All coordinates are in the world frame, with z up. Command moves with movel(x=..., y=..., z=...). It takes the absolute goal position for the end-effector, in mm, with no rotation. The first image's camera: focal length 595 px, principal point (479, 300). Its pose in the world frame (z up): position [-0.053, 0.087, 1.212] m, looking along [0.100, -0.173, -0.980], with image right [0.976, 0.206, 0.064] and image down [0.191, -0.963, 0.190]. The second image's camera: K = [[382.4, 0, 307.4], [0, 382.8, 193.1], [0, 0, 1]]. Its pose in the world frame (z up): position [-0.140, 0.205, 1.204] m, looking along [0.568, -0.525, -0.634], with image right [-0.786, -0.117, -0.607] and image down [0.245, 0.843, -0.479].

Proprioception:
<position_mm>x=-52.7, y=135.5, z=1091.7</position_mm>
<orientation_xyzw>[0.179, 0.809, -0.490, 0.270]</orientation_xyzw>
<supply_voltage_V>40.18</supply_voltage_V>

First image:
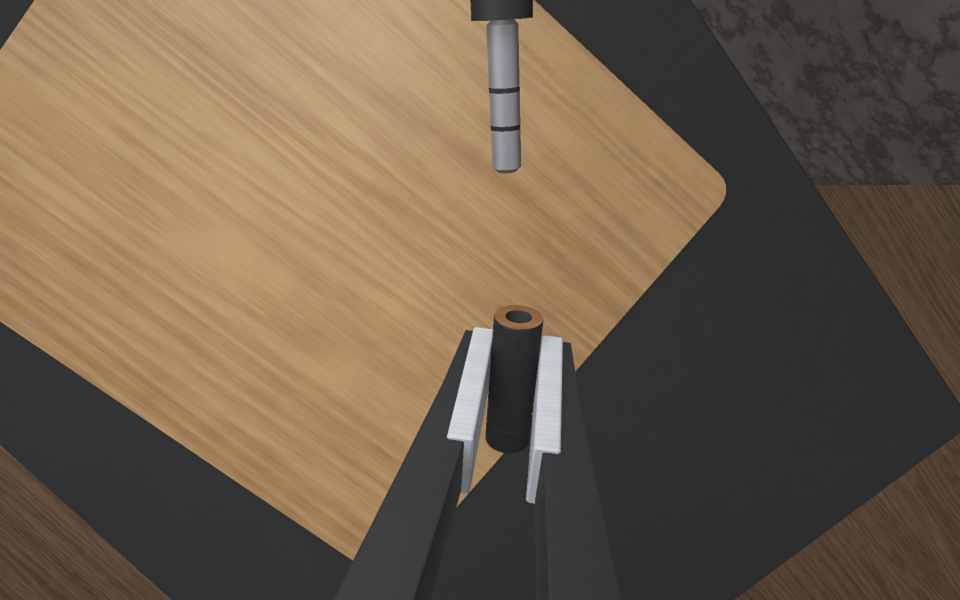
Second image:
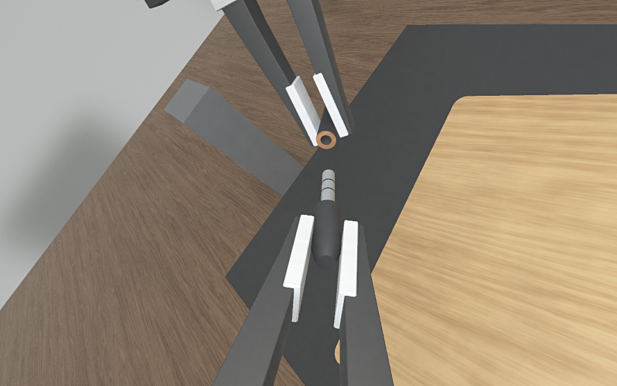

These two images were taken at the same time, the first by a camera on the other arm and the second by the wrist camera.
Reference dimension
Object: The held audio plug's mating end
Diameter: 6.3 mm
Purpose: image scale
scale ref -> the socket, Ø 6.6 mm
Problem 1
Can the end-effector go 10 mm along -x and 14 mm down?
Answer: movel(x=-62.7, y=135.5, z=1077.7)

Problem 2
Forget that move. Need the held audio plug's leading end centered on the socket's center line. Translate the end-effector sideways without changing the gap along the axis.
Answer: movel(x=-47.4, y=135.7, z=1093.9)
